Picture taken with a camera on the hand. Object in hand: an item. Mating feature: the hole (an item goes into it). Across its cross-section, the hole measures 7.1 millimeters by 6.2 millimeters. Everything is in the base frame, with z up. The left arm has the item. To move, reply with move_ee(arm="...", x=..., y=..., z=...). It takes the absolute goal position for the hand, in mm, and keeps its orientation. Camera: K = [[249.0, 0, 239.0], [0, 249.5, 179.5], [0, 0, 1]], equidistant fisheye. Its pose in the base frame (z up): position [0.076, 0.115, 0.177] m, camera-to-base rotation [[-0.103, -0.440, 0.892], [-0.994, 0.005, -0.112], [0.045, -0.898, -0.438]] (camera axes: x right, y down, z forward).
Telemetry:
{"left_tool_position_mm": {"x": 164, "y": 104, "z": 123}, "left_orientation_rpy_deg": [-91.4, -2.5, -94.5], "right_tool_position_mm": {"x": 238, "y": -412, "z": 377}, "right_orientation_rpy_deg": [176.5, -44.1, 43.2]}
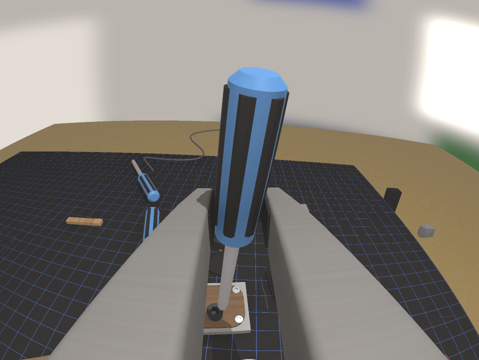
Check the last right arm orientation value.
[176.5, -44.1, 43.2]

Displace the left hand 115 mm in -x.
move_ee(arm="left", x=49, y=104, z=123)

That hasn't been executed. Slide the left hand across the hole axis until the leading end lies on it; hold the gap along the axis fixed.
move_ee(arm="left", x=164, y=109, z=123)
